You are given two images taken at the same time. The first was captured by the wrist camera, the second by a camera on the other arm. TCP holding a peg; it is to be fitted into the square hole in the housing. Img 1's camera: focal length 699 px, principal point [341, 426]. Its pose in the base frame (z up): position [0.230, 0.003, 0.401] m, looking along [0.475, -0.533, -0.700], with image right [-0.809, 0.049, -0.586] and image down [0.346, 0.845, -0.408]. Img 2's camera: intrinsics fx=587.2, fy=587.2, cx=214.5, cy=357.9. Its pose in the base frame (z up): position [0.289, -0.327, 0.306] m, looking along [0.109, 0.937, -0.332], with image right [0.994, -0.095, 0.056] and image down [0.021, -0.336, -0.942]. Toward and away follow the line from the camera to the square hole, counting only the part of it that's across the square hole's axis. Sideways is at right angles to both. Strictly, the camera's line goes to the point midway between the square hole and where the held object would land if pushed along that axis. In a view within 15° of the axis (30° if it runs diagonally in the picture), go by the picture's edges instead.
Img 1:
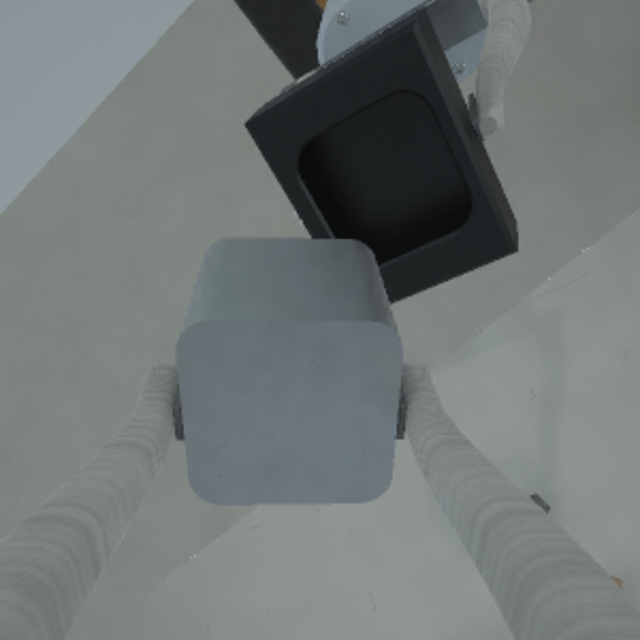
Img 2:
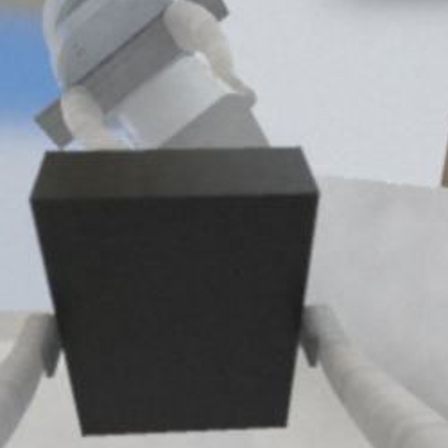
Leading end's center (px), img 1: [290, 319]
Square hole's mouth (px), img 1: [383, 188]
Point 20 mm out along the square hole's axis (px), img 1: [373, 213]
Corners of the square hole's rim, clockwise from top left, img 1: [286, 155], [416, 81], [480, 221], [356, 276]
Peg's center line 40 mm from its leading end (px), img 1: [291, 403]
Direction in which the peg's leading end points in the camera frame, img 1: [-0.06, -0.53, 0.84]
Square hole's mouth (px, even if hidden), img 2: [177, 274]
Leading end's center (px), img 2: [217, 167]
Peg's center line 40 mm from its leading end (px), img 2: [184, 128]
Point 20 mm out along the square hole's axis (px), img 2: [176, 235]
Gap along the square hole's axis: 67.0 mm
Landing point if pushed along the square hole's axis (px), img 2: [234, 276]
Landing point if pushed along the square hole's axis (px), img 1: [341, 213]
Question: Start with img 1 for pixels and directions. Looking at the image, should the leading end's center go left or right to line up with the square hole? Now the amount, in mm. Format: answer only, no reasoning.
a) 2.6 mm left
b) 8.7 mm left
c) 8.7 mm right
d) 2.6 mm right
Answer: c
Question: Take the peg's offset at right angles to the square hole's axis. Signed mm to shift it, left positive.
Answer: -8.7 mm
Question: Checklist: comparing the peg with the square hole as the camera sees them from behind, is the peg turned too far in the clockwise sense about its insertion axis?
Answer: Yes
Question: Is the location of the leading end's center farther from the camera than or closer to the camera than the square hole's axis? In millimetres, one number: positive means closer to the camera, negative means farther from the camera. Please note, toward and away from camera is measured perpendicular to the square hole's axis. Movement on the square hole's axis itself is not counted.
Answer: -12.9
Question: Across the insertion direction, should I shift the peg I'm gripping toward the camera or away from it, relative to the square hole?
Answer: I should shift it toward the camera.
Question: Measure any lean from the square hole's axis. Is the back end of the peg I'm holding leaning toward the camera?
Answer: Yes.
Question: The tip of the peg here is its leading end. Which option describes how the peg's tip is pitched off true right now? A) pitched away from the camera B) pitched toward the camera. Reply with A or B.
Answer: A
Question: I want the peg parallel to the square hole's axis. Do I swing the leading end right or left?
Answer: Right
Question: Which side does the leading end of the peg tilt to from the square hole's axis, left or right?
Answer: Left
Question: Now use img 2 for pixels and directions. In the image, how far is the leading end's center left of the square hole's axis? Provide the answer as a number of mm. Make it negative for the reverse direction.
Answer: -15.4
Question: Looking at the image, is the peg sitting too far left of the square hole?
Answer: No
